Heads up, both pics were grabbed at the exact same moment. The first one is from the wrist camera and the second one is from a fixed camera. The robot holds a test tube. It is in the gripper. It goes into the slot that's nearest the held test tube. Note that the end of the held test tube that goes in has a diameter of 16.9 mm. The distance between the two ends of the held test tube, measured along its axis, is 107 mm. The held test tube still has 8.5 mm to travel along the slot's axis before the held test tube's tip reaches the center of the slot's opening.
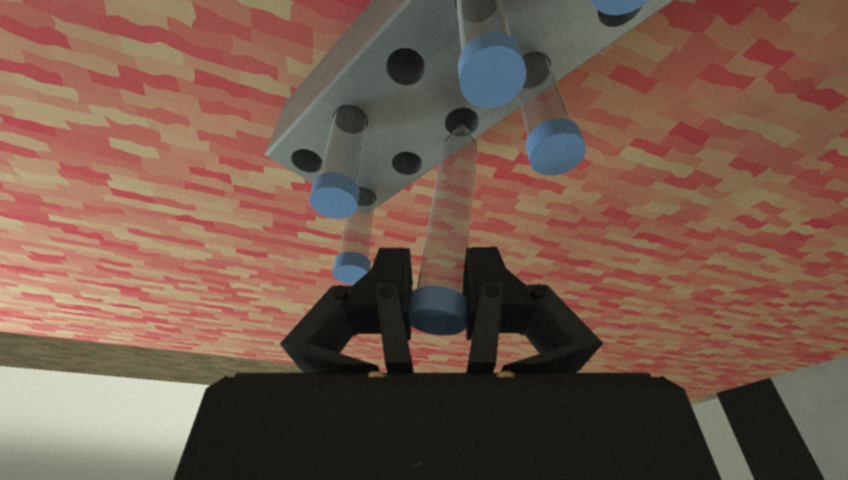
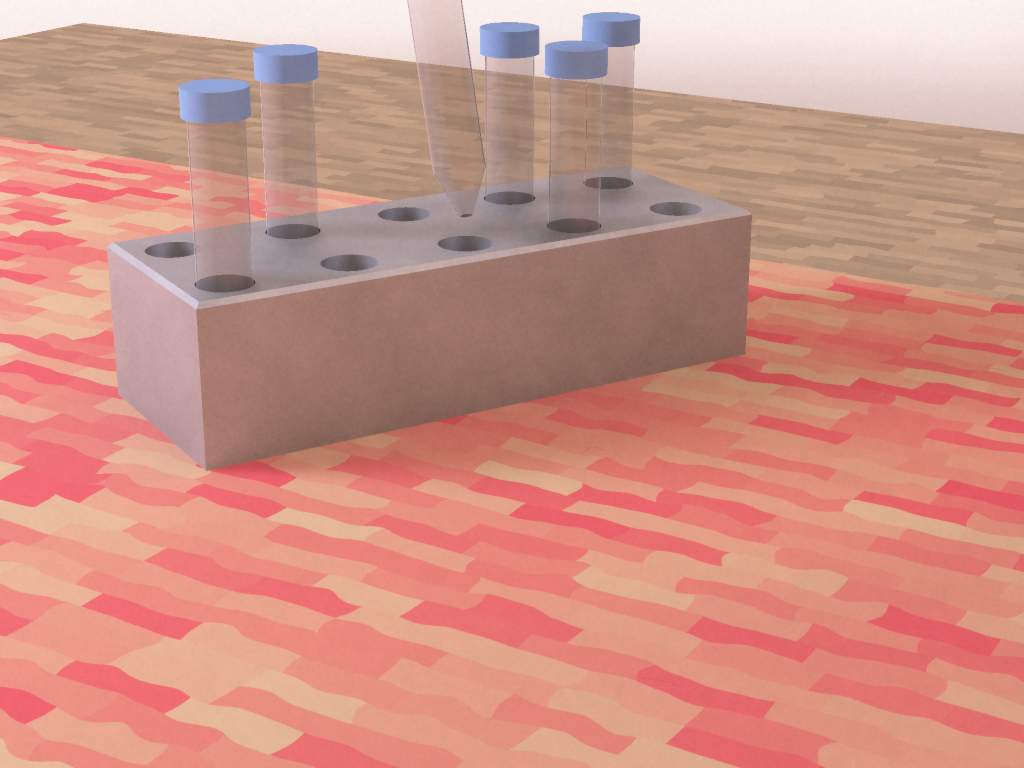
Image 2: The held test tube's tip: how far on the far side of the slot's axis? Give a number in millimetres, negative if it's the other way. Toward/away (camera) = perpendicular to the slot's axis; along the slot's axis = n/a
+2.8

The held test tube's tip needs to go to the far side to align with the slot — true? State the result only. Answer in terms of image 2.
No

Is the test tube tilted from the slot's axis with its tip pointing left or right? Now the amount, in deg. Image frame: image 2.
Right, 8°
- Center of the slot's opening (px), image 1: (461, 122)
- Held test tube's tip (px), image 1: (462, 128)
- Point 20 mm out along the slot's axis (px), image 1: (464, 147)
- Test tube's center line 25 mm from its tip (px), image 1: (457, 161)
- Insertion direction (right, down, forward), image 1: [0.01, -0.80, 0.60]
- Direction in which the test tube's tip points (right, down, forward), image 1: [0.14, -0.79, 0.59]
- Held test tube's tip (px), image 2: (466, 215)
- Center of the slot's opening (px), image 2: (465, 243)
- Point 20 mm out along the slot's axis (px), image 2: (465, 182)
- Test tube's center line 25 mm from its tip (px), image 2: (455, 139)
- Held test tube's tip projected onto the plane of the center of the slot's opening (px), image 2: (466, 241)
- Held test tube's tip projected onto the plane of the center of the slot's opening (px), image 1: (461, 118)

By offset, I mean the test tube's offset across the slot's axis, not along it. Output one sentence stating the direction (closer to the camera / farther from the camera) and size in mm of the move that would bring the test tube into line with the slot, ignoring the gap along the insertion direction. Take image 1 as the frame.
Move it 2.9 mm farther from the camera.

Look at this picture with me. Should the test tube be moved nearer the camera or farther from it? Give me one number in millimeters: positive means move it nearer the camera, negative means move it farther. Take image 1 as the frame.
-2.9 mm
